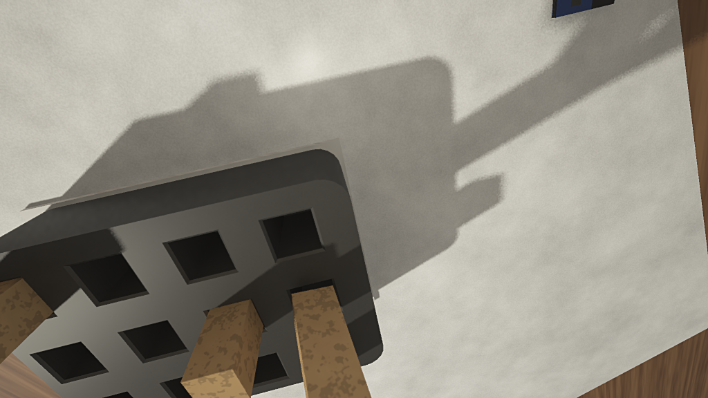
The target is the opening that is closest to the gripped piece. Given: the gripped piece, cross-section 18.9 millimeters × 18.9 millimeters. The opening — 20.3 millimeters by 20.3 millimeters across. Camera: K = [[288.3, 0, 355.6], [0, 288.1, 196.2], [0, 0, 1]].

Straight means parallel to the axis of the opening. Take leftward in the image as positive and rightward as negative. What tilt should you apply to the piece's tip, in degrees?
-9.7°
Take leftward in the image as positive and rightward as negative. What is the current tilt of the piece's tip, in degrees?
9.7°
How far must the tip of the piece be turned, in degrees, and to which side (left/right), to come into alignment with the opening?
9.7 degrees, right
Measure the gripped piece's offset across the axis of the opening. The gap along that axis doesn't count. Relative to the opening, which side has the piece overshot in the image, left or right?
Left
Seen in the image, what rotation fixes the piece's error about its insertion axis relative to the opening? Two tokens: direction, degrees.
anticlockwise 12.1
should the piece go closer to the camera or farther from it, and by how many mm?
farther from the camera, 1.3 mm
